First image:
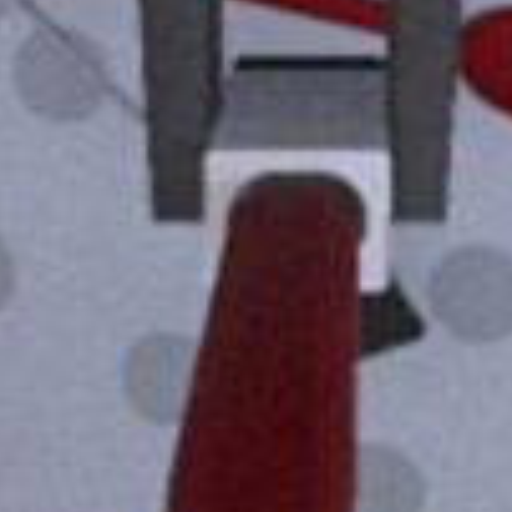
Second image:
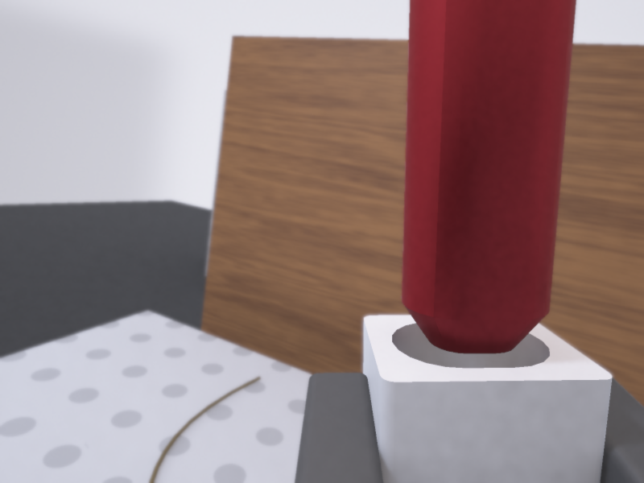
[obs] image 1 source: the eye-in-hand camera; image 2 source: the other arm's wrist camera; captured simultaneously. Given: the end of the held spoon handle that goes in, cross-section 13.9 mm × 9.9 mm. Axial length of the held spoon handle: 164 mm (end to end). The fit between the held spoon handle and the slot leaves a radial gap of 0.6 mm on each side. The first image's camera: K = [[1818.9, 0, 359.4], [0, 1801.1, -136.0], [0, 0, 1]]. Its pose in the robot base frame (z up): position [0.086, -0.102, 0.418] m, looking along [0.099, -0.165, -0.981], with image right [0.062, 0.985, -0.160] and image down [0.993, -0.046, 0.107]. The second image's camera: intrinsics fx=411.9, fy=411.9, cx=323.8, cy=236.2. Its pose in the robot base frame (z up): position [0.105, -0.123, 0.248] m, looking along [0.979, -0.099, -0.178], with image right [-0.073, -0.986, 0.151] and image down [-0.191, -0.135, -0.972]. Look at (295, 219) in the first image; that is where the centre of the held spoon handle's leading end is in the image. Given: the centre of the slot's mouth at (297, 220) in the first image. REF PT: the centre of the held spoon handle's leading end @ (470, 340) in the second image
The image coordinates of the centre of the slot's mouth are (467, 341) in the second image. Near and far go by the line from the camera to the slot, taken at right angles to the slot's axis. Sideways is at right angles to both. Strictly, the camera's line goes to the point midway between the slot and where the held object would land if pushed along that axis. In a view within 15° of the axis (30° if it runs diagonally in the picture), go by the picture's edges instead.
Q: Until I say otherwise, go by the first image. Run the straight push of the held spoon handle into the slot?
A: Yes. It's lined up and straight, so guide it straight in.
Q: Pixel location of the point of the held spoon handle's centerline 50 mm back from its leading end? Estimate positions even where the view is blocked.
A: (269, 423)
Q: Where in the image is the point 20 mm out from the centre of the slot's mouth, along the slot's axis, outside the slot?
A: (289, 287)
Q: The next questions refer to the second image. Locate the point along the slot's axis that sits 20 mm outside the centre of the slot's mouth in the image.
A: (478, 138)
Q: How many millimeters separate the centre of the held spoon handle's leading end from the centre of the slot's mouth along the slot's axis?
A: 0 mm
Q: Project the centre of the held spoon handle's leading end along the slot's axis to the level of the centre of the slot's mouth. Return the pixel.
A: (470, 342)
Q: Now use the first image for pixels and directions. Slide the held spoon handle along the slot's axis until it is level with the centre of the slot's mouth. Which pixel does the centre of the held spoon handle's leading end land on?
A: (295, 219)
